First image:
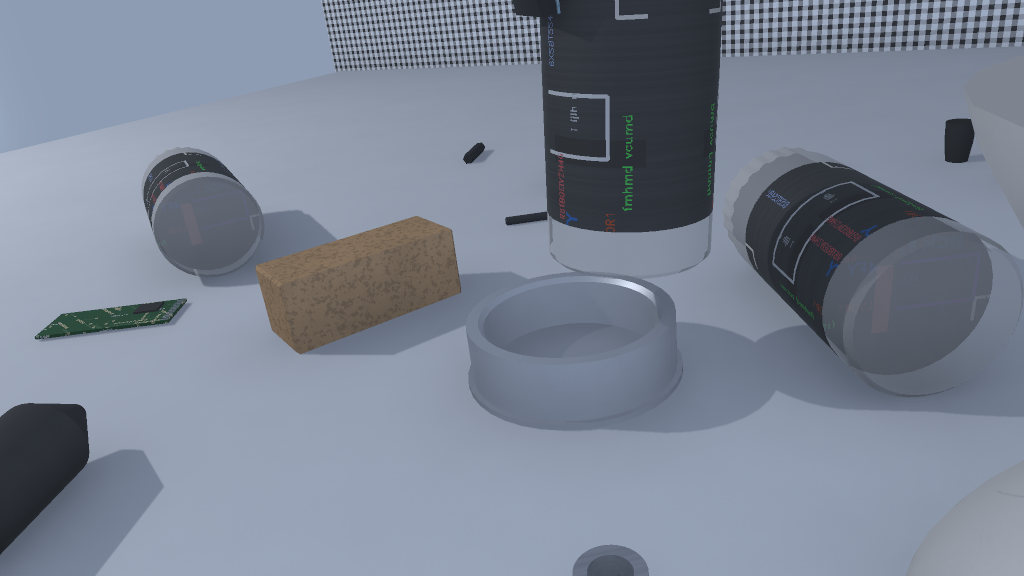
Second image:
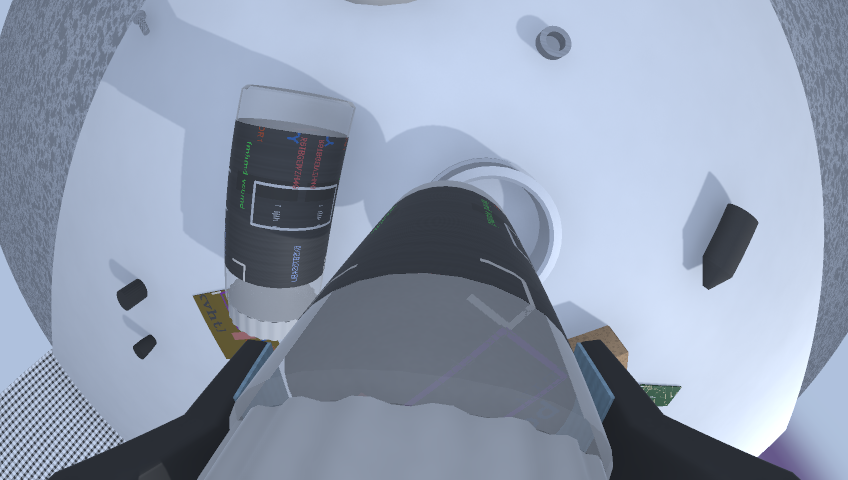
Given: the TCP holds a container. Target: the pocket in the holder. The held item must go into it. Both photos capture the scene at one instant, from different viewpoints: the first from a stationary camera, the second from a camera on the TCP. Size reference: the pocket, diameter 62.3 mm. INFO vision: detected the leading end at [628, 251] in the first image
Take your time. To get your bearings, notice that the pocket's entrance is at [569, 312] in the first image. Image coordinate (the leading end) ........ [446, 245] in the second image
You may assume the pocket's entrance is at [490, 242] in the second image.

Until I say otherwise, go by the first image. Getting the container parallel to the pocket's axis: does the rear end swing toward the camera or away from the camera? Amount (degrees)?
toward, 1°
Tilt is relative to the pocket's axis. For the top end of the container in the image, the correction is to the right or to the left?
left
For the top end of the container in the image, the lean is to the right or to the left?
right
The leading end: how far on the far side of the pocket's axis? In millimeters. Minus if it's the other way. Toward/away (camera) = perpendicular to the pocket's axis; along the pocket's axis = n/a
3.0
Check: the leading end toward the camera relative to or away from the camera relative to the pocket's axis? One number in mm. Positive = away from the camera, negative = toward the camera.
3.0
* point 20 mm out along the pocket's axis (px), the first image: [564, 260]
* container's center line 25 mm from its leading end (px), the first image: [628, 181]
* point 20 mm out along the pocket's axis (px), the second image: [497, 258]
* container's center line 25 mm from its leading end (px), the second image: [444, 270]
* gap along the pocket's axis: 20.2 mm
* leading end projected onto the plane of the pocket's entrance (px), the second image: [446, 230]
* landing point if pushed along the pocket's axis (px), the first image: [631, 304]
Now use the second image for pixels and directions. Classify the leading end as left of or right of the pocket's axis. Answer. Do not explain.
left
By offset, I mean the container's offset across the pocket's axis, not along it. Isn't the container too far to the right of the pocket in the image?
No
